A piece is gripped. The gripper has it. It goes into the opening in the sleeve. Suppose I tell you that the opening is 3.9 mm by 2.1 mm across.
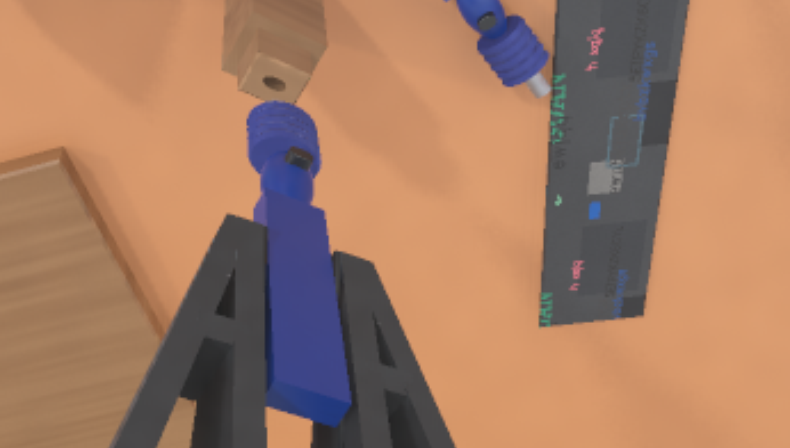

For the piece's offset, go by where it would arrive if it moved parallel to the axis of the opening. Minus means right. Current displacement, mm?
-0.8 mm
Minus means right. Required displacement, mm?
0.8 mm
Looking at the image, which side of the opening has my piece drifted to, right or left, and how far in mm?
Right, 0.8 mm
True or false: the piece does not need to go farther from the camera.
False
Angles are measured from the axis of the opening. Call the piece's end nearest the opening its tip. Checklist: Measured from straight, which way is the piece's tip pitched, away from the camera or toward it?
The tip is pitched 5° away from the camera.
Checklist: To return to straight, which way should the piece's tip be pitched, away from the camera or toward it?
The tip should be pitched 5° toward the camera.
